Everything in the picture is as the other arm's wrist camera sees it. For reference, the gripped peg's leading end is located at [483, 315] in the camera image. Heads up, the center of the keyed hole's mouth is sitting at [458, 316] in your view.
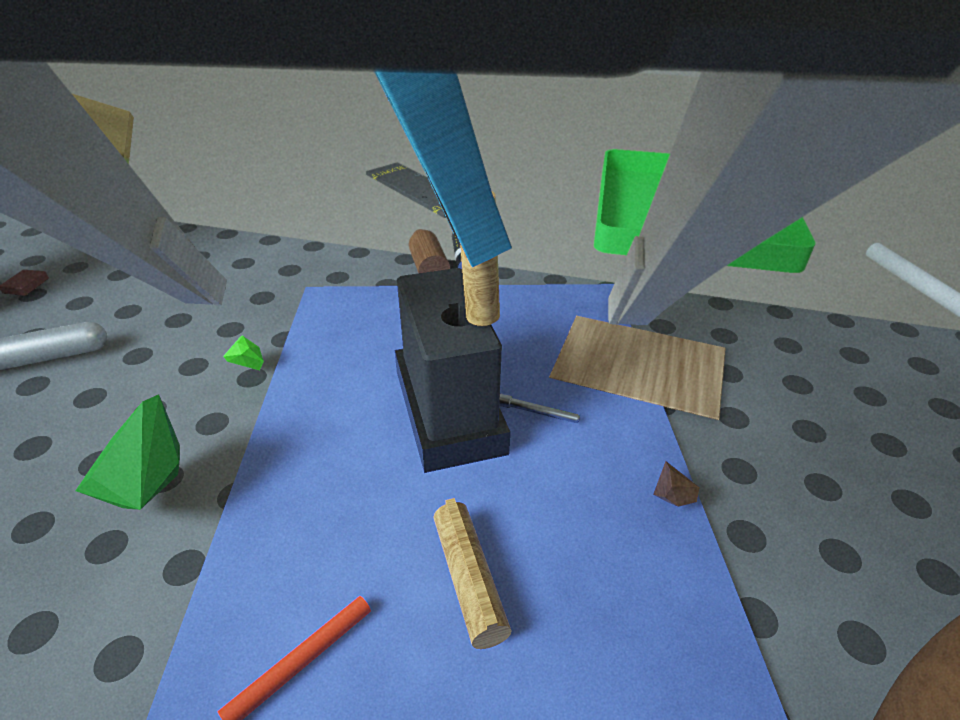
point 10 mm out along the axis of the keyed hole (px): [458, 298]
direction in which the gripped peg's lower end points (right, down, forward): [0.05, 0.76, 0.64]
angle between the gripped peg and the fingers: 17°
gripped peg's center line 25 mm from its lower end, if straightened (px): [484, 267]
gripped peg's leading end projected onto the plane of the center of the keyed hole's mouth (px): [483, 321]
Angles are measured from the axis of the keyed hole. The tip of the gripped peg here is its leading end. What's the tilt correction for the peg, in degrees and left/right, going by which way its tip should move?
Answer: 4° left
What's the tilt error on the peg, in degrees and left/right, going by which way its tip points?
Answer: 4° right
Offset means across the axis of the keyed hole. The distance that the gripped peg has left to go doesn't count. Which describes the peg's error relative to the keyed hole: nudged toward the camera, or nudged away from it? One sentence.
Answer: It's nudged toward the camera.
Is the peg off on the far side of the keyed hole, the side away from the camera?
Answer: No
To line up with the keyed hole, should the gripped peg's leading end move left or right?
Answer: left
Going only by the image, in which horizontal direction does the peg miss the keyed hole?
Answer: Rightward
